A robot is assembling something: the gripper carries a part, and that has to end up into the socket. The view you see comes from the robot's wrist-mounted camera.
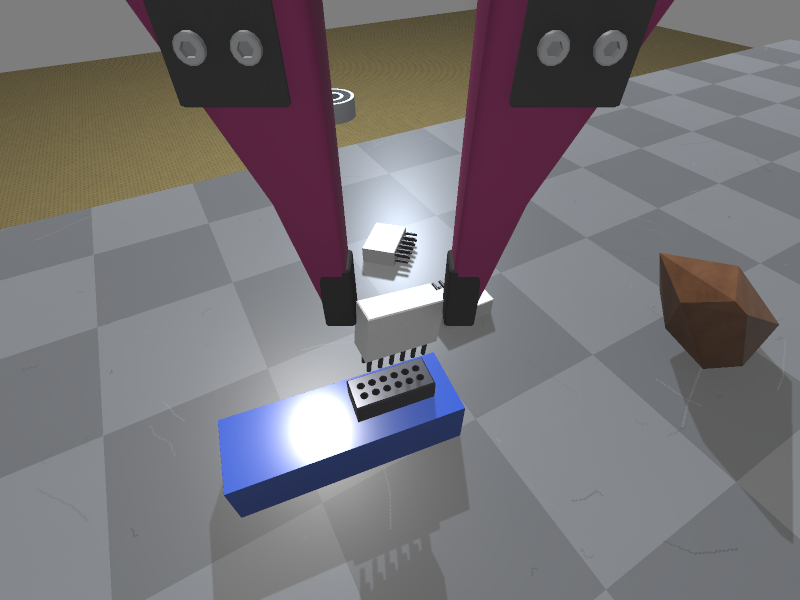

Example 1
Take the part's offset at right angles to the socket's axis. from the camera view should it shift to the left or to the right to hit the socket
to the left

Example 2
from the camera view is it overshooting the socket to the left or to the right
to the right

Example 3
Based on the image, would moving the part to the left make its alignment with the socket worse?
No

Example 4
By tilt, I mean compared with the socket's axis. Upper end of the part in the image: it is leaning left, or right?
right

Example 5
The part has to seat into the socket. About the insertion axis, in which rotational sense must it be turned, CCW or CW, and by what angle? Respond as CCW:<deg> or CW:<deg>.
CW:6

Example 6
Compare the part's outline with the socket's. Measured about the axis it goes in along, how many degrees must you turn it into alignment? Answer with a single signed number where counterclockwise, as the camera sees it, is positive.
-6 degrees

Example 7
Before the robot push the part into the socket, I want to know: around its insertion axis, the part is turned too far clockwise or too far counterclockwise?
Too far counterclockwise

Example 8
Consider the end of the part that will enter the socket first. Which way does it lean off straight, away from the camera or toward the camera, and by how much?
Toward the camera, 4°

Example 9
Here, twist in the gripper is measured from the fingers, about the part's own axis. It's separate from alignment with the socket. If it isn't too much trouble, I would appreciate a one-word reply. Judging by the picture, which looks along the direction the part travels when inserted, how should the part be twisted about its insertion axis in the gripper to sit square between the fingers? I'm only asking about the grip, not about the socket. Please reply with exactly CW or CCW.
CW

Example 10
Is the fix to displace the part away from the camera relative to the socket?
No

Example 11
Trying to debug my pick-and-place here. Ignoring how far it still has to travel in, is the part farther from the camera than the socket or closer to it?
Farther

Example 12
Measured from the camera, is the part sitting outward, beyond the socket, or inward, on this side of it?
Outward
